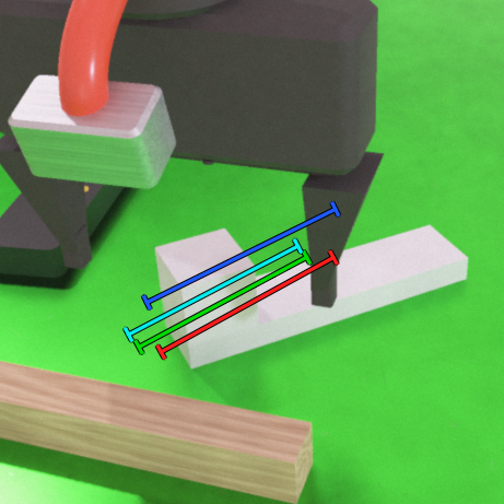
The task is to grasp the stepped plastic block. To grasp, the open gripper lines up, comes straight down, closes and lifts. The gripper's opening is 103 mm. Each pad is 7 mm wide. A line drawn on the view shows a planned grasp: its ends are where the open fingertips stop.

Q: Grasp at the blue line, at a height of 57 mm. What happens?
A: The fingers miss it, and close on air.
